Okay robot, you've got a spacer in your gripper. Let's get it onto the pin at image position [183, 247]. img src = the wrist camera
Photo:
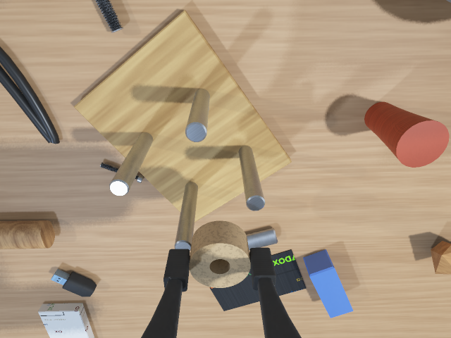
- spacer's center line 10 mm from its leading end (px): (219, 256)
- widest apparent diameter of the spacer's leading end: 56 px
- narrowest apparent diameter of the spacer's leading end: 42 px
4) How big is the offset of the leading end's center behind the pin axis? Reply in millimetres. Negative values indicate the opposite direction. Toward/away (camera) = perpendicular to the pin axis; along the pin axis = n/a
-6.2
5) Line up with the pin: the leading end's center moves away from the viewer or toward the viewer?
away
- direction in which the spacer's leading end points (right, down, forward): [-0.02, -0.47, 0.88]
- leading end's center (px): (219, 242)
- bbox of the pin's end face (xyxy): [175, 242, 190, 253]
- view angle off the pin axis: 43 deg
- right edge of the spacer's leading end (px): (247, 244)
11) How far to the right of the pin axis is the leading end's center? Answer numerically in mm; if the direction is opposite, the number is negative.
+19.9
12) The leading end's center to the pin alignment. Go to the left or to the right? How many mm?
19.9 mm left
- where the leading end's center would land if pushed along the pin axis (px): (219, 241)
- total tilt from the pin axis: 0 deg
